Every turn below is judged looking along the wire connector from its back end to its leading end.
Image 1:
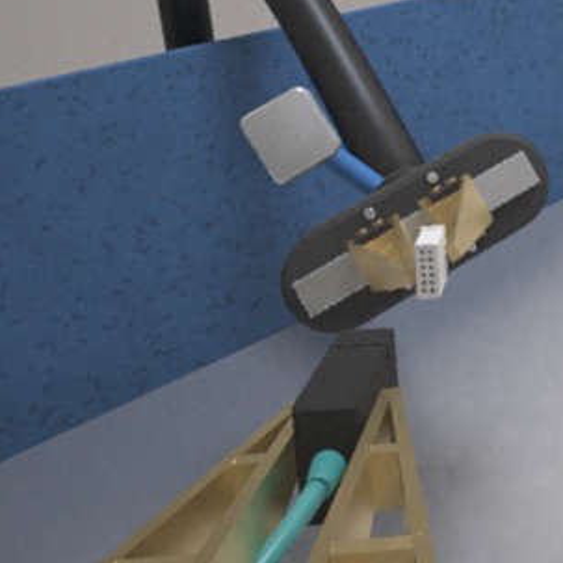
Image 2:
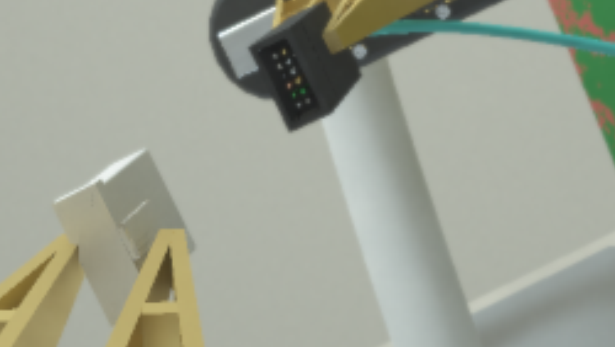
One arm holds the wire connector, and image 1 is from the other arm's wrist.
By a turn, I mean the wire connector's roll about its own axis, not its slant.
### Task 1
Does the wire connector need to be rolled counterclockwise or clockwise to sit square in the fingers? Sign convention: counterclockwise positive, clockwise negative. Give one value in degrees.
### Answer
-26.3
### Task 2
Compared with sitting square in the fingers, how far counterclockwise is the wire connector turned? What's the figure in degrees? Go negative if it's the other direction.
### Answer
26.3
